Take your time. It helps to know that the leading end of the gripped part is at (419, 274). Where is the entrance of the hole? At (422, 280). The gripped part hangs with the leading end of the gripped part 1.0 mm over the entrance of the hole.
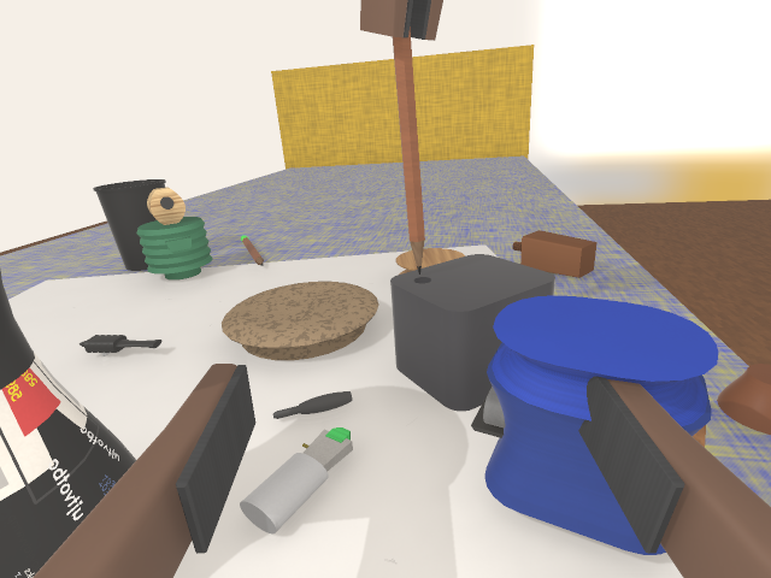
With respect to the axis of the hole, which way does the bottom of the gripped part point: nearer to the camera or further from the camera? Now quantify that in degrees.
Nearer, 1.3°
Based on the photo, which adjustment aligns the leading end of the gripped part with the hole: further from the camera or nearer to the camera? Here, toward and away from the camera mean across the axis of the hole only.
Nearer
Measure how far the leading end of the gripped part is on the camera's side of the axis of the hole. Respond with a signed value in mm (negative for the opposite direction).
-6
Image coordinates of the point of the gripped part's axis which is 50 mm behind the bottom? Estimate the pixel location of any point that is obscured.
(411, 172)
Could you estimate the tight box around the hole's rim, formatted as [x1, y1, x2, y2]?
[413, 277, 431, 283]
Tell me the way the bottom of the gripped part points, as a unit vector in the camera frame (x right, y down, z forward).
[0.10, 0.93, 0.34]
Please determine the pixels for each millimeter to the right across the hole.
2.0
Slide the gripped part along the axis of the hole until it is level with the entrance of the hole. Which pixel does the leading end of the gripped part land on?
(419, 275)
